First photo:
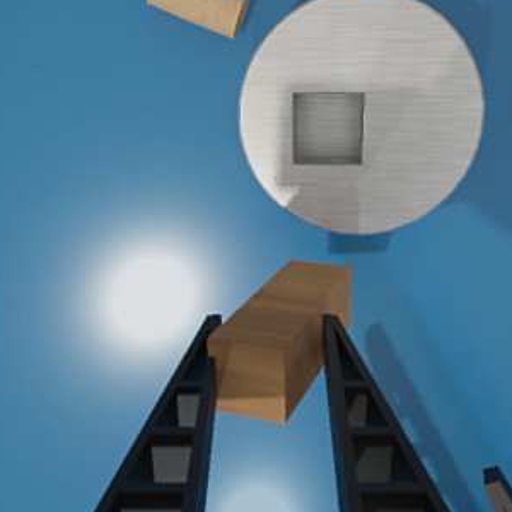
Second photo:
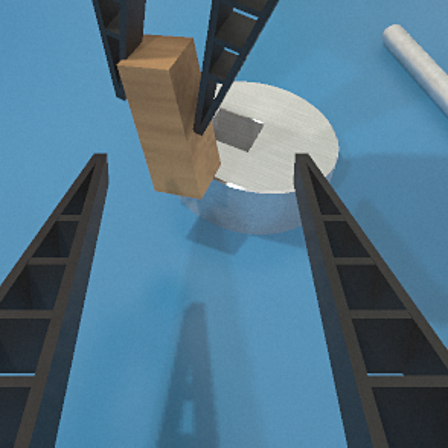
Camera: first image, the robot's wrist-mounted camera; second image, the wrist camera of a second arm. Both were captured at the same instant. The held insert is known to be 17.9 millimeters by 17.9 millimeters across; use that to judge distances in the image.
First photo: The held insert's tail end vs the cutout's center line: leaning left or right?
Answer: Left

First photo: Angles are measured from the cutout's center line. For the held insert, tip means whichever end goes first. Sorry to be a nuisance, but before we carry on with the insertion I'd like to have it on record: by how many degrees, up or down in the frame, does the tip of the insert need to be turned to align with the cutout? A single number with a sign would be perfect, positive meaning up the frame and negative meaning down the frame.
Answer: -5°

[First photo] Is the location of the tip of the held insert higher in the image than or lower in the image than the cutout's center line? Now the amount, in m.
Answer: Lower, 0.0449 m

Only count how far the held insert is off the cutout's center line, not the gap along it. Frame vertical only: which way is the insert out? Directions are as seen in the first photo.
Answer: Toward the bottom

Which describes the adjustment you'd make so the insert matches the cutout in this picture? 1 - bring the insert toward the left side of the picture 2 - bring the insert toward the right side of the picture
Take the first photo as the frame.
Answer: 2

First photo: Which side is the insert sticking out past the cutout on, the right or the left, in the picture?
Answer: left
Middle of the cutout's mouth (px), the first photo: [327, 129]
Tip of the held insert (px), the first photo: [320, 292]
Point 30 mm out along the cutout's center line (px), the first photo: [327, 140]
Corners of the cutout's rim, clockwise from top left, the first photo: [292, 93], [364, 93], [362, 165], [292, 164]
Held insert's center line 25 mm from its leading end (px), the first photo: [289, 328]
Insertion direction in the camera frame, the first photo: [0.08, -0.23, 0.97]
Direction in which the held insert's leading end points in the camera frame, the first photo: [0.36, -0.30, 0.88]
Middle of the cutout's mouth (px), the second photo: [233, 128]
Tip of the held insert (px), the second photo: [188, 177]
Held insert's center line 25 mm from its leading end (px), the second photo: [174, 122]
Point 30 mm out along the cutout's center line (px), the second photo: [245, 69]
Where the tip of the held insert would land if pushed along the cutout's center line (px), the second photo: [185, 197]
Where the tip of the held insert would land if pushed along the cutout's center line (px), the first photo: [320, 282]

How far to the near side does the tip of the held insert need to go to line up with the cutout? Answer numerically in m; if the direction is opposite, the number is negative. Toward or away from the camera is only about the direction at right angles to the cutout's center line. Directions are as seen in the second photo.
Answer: -0.0428

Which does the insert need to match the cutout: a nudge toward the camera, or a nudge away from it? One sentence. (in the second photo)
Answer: It needs a nudge away from the camera.
